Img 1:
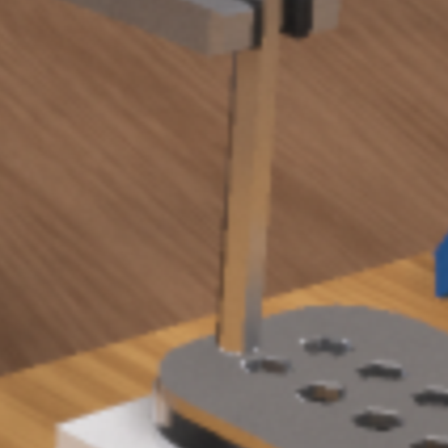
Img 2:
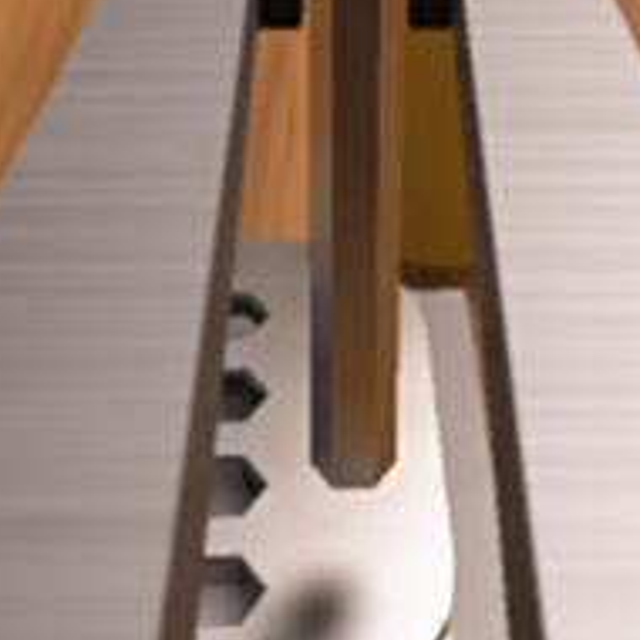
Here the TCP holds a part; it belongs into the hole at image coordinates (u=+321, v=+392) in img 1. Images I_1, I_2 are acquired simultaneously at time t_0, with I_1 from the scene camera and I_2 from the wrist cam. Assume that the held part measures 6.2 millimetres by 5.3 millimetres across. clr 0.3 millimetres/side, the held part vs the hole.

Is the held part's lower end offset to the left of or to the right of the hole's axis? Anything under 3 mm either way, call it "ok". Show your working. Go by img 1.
Tip at (237, 347), hole at (321, 392)
Gap along the axis ≈ 6.8 mm
Pushed straight in, it lands at (234, 393)
Its miss has a component of 86.6 px to the left
Scale that way ≈ 7.49 px/mm
Offset = 86.6 / 7.49 = 11.6 mm
=> Left
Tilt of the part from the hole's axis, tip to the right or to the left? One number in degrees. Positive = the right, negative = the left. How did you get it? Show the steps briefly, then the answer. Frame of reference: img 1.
Tip at (237, 347)
30 mm back along its center line: (250, 137)
If it were straight, that would be at (250, 137)
The difference has a component of 0.0 px to the left
At about 7.67 px/mm, that's 0.0 / 7.67 = 0.0 mm
Its tail end leans asin(0.0 / 30) = 0° that way
=> 0
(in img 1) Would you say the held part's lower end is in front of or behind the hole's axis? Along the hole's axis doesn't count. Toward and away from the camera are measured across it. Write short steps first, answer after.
Img 1: tip at (237, 347), hole at (321, 392)
Img 2: tip at (353, 466), hole at (217, 486)
Let g be the gap along the axis, d the offset away from img 1's camera, and s the offset to the right in img 1
s ≈ -11.6 mm
In img 1 it looks 5.0 mm out along the axis: 0.91 g + 0.41 d + 0.01 s = 5.0
In img 2 it looks 0.7 mm out along the axis: 0.77 g - 0.43 d + 0.48 s = 0.7
Solving: g = 6.7 mm, d = -2.5 mm
=> In front
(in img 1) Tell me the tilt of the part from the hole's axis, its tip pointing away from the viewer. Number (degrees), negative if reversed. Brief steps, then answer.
If it were straight, the part would be seen about 66° from end-on
It's seen about 66° from end-on
Its tail end leans 66 - 66 = 0°
=> 0
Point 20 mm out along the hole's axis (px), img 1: (330, 254)
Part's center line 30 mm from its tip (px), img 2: (355, 89)
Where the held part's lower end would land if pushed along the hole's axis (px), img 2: (352, 544)
